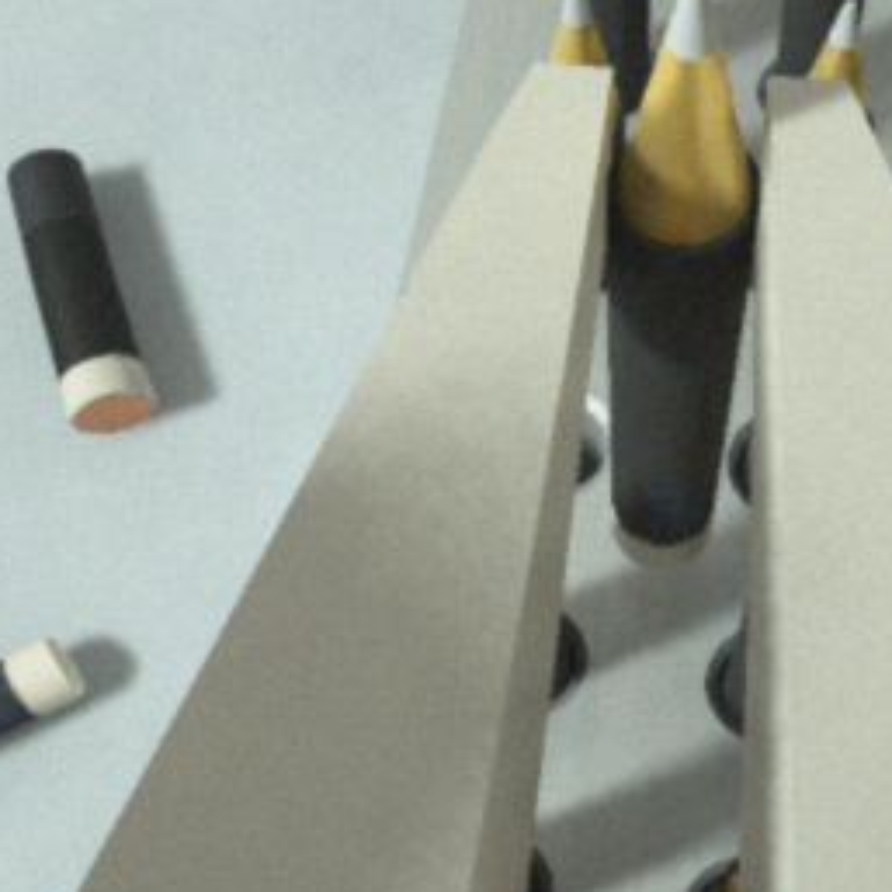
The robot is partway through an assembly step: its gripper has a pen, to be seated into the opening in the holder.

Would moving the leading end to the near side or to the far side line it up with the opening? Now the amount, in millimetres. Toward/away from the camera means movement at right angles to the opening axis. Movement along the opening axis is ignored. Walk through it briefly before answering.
Leading end at [661, 526], opening at [555, 441]
Gap along the axis ≈ 15.6 mm
Pushed straight in, it lands at [658, 568]
Its miss has a component of 129.2 px to the near side
Scale that way ≈ 7.89 px/mm
Offset = 129.2 / 7.89 = 16.4 mm
Answer: Far side, 16.4 mm

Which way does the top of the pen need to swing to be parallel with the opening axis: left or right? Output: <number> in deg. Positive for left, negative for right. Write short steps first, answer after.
Leading end at [661, 526]
50 mm back along its center line: [675, 318]
If it were straight, that would be at [675, 320]
The difference has a component of 0.1 px left
At about 13.35 px/mm, that's 0.1 / 13.35 = 0.0 mm
Its top leans asin(0.0 / 50) = 0° that way
Answer: 0

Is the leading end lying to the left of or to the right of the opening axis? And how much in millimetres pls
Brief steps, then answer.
Leading end at [661, 526], opening at [555, 441]
Gap along the axis ≈ 15.6 mm
Pushed straight in, it lands at [658, 568]
Its miss has a component of 98.9 px right
Scale that way ≈ 8.79 px/mm
Offset = 98.9 / 8.79 = 11.3 mm
Answer: Right, 11.3 mm

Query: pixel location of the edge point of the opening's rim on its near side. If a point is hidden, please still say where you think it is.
[556, 488]

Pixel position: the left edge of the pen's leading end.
[621, 527]

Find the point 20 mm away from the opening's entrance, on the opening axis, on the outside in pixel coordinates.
[548, 373]

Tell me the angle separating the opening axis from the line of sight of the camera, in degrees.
22°

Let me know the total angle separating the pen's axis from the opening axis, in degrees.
0°
